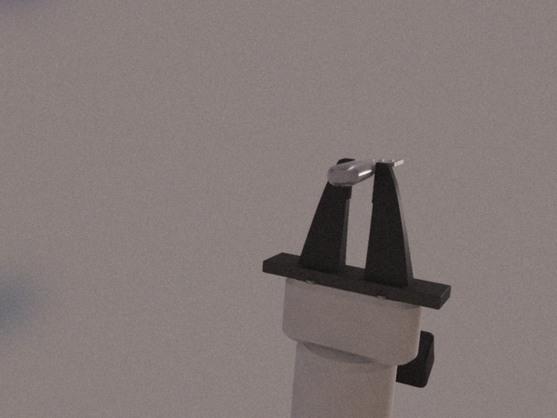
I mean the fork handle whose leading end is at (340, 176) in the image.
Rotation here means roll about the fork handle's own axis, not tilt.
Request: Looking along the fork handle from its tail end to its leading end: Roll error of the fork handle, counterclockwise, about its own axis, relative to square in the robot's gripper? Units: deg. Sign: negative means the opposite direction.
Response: -6

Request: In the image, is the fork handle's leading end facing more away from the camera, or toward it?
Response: toward
